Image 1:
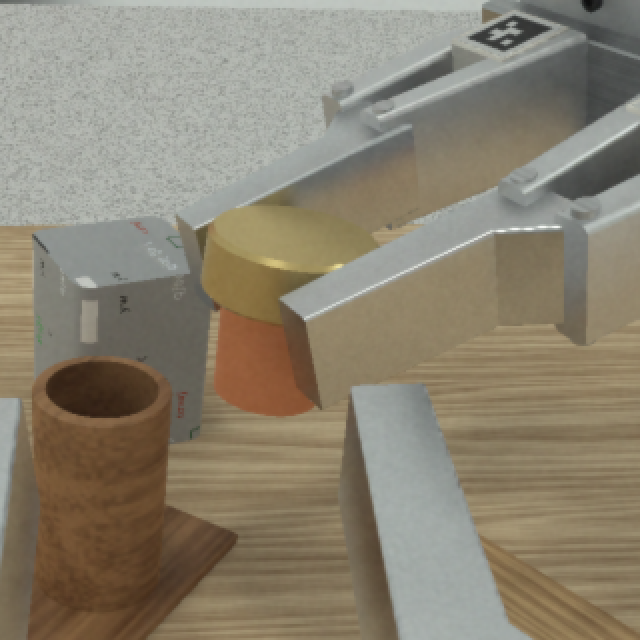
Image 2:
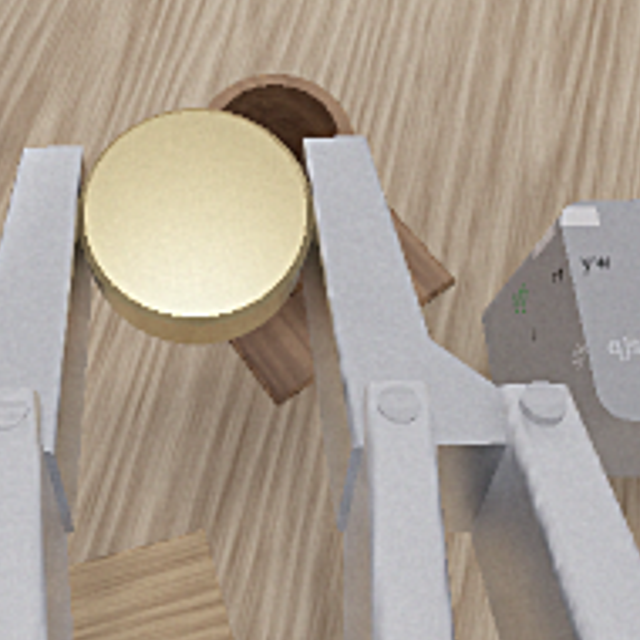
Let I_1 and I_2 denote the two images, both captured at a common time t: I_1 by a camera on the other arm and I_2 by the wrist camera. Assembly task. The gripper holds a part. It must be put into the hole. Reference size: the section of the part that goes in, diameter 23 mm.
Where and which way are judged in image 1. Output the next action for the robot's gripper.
Swing the part's upper end 3° left, pivoting on its lower end. Move the part 32.9 mm left. Then slide it straight in.
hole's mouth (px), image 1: (102, 388)
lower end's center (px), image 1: (265, 390)
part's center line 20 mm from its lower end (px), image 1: (283, 298)
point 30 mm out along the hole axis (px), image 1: (106, 249)
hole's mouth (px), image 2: (275, 137)
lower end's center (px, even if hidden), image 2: (196, 282)
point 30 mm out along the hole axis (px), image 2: (288, 38)
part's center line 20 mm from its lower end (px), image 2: (195, 241)
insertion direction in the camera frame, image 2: [0.07, 0.43, 0.90]
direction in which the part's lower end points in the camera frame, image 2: [0.07, 0.37, 0.93]
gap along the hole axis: 2.2 mm
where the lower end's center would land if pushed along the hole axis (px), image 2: (196, 287)
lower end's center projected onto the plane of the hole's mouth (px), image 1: (264, 399)

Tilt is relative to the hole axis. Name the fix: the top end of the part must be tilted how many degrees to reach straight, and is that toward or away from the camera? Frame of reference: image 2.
4 degrees away from the camera

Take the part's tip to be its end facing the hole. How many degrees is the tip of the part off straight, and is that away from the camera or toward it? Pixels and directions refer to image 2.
4°, away from the camera
